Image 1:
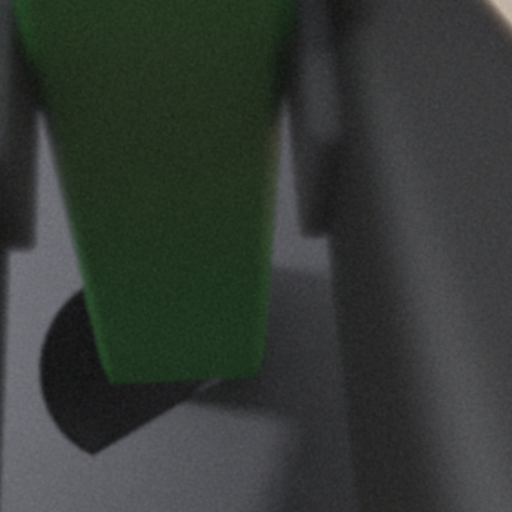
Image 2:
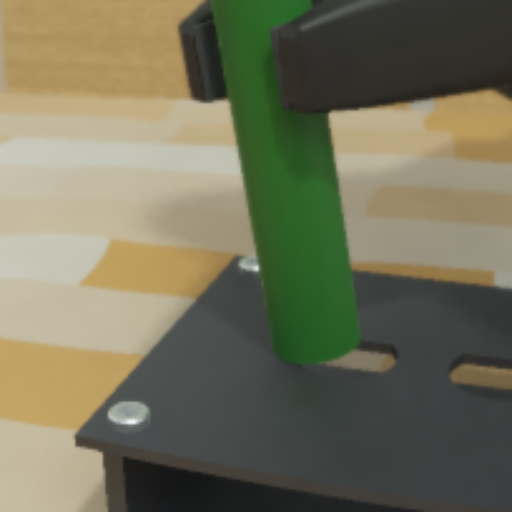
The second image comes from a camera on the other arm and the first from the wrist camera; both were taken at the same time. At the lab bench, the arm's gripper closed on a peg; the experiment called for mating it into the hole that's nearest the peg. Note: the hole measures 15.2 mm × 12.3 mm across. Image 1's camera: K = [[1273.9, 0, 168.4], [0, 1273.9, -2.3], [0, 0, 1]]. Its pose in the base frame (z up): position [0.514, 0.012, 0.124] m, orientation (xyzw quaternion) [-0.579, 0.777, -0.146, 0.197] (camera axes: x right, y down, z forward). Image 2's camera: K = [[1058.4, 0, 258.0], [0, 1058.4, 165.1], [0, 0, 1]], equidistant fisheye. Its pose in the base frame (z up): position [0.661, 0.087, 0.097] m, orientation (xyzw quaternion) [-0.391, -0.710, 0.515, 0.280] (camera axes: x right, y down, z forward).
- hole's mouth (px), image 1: (131, 363)
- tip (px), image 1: (181, 332)
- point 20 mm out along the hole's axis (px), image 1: (82, 302)
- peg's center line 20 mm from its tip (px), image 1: (173, 229)
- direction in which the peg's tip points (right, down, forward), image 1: [0.04, 0.56, 0.83]
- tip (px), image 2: (317, 341)
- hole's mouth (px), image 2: (346, 353)
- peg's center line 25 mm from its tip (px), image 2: (291, 185)
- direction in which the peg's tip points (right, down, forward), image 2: [0.16, 0.94, 0.31]
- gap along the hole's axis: 1 mm
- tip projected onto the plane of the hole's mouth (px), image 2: (316, 348)
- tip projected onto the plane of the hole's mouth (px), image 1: (183, 336)
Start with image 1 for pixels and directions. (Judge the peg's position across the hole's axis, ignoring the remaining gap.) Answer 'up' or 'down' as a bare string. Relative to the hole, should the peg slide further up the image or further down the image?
down
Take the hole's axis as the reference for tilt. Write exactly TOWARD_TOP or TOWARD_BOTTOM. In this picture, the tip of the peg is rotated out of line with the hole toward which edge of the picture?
TOWARD_BOTTOM
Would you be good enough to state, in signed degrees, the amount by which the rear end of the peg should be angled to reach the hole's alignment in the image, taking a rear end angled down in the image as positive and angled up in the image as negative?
+7°
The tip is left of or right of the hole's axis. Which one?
right
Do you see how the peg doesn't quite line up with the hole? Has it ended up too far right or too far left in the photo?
It's ended up too far right.
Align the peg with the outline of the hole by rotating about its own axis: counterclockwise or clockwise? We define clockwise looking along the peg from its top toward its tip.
counterclockwise
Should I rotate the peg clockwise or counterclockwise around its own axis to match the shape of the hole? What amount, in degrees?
26° counterclockwise
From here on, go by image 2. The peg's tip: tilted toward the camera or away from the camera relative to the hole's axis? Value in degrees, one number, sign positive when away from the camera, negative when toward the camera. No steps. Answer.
1
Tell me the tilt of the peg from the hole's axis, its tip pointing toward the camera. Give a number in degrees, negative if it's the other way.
-1
